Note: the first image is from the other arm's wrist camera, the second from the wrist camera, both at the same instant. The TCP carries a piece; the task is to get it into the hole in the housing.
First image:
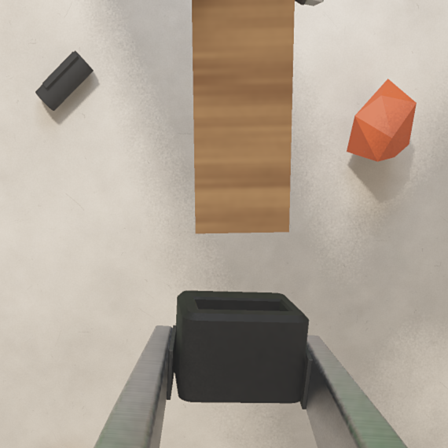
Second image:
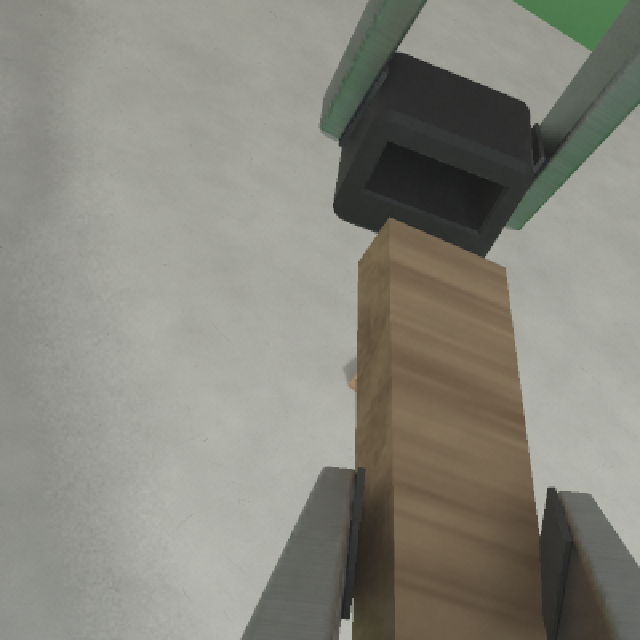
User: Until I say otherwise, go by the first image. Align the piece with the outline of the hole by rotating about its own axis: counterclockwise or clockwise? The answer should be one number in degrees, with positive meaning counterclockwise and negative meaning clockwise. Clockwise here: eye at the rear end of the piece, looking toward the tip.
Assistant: +6
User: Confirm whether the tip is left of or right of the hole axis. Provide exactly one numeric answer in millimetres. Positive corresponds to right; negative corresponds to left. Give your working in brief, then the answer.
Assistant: Tip at (240, 229), hole at (241, 303)
Gap along the axis ≈ 19.9 mm
Pushed straight in, it lands at (235, 301)
Its miss has a component of 5.9 px left
Scale that way ≈ 3.64 px/mm
Offset = 5.9 / 3.64 = 1.6 mm
Answer: -1.6
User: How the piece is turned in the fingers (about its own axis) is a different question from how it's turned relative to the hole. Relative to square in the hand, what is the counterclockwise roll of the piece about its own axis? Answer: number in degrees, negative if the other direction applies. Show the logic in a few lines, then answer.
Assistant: Across its tip, its midline runs from (195, 230) to (285, 229)
Square in the fingers, that would run from (199, 233) to (278, 226)
So it's rolled about 25° clockwise
Answer: -25
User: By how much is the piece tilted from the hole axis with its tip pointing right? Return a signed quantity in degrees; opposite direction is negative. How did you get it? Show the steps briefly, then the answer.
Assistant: Tip at (240, 229)
50 mm back along its center line: (241, 29)
If it were straight, that would be at (254, 30)
The difference has a component of 13.1 px left
At about 4.04 px/mm, that's 13.1 / 4.04 = 3.2 mm
Its rear end leans asin(3.2 / 50) = 4° that way, so its tip points right
Answer: +4
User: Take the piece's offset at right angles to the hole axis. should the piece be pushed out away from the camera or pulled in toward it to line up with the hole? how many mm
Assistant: pulled in toward the camera, 2.1 mm
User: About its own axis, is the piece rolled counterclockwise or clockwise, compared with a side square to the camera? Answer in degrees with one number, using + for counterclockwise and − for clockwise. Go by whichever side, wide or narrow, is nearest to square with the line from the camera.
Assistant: +4
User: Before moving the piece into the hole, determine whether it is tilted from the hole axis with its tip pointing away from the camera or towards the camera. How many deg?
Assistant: away, 1 degree
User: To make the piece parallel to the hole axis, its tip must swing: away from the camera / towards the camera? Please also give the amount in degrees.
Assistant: towards, 1 degree
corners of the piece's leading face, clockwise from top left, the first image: (195, 227), (282, 226), (289, 232), (195, 233)
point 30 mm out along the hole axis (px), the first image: (249, 193)
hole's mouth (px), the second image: (434, 189)
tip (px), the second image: (431, 264)
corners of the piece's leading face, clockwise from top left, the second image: (389, 217), (505, 267), (471, 308), (358, 261)
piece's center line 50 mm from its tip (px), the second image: (443, 478)
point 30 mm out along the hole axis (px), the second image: (429, 288)
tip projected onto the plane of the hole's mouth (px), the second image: (434, 200)
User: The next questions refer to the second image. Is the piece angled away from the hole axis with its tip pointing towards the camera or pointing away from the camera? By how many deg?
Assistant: towards, 1 degree
